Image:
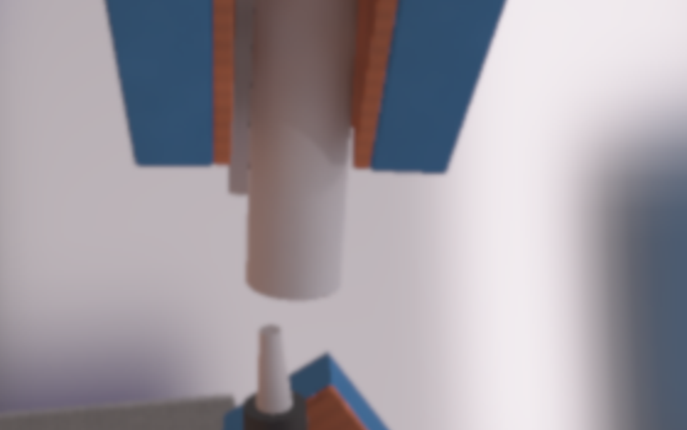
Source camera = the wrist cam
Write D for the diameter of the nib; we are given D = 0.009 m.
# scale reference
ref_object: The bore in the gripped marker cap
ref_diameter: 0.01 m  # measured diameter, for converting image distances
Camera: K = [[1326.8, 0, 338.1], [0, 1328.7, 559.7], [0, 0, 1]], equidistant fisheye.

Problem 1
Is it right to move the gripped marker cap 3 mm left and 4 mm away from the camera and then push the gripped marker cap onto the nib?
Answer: No. That move goes the wrong way. Swing the gripped marker cap's rear end 5° left and 4° toward the camera, pivoting on its leading end. Shift the gripped marker cap 3 mm left and 4 mm toward the camera. Then slide it straight on.
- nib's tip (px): (270, 329)
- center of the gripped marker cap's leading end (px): (293, 283)
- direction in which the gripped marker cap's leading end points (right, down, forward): [-0.05, 0.83, 0.55]
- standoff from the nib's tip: 4 mm
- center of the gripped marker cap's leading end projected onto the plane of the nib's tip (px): (295, 314)
